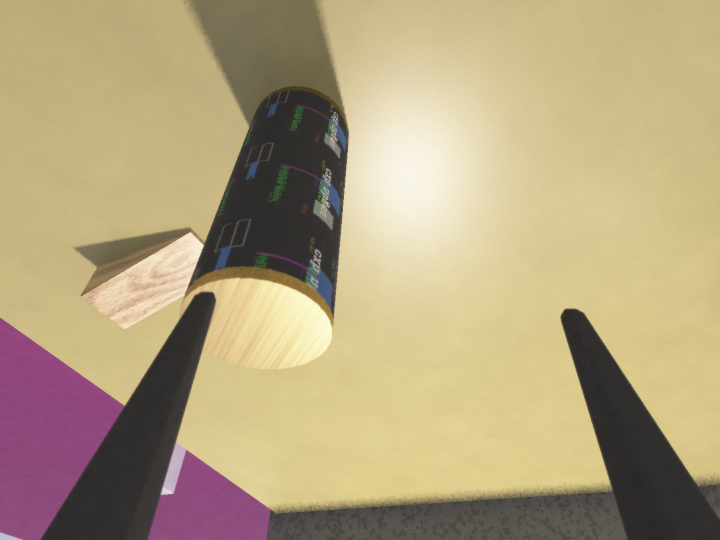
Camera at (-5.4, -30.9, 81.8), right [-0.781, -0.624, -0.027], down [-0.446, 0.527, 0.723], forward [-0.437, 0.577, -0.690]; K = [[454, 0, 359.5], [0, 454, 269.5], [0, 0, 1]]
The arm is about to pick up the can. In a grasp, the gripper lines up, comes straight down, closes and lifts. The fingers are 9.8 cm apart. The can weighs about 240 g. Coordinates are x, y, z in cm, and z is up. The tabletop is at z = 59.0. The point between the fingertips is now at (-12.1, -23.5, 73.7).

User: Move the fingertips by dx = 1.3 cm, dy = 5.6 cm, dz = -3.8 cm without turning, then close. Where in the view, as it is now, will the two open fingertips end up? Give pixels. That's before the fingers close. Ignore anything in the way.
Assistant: (146, 279) and (393, 291)

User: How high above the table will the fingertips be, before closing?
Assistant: 10.9 cm

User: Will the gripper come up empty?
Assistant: No.

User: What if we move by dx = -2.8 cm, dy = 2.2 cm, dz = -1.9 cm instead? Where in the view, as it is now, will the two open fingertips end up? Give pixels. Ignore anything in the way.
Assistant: (271, 318) and (538, 330)

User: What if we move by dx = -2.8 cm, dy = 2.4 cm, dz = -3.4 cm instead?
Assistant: (275, 291) and (525, 303)

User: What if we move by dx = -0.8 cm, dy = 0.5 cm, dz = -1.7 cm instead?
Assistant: (243, 275) and (547, 289)

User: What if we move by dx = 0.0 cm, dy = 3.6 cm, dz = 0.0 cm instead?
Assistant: (166, 351) and (464, 365)

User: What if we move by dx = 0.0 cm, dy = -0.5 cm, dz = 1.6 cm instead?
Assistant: (207, 336) and (596, 354)

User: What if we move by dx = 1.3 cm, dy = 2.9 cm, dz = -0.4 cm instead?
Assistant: (137, 316) and (451, 330)

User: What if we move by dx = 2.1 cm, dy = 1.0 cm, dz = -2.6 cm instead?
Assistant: (159, 221) and (472, 236)

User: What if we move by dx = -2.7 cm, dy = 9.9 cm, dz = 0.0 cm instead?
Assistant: (171, 435) and (397, 445)
